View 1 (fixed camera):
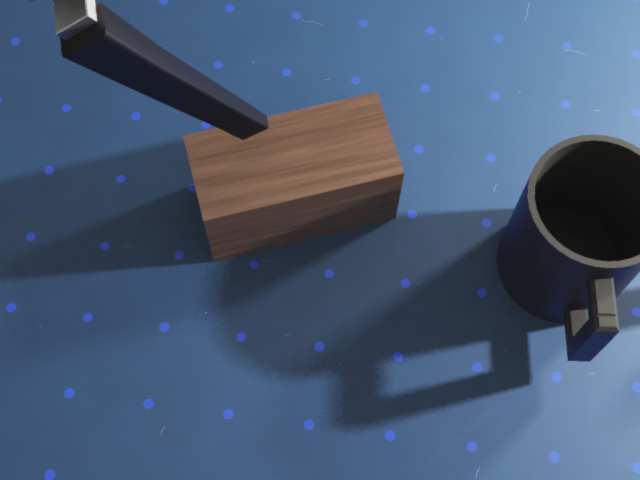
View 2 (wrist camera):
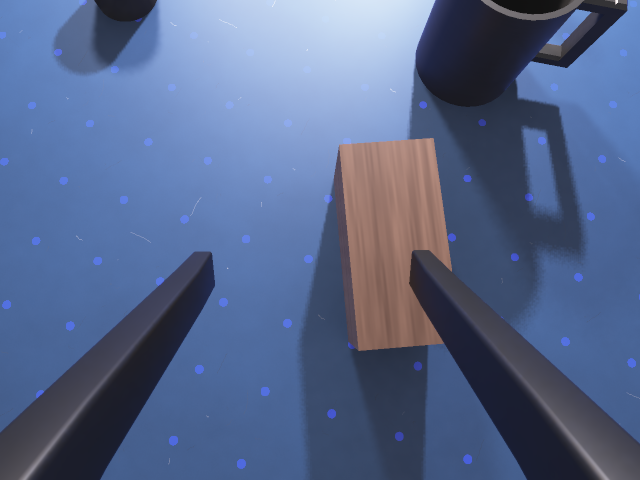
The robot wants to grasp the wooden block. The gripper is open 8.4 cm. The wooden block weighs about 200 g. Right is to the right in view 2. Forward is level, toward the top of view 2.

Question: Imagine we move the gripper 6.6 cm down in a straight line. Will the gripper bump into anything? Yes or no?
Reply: Yes
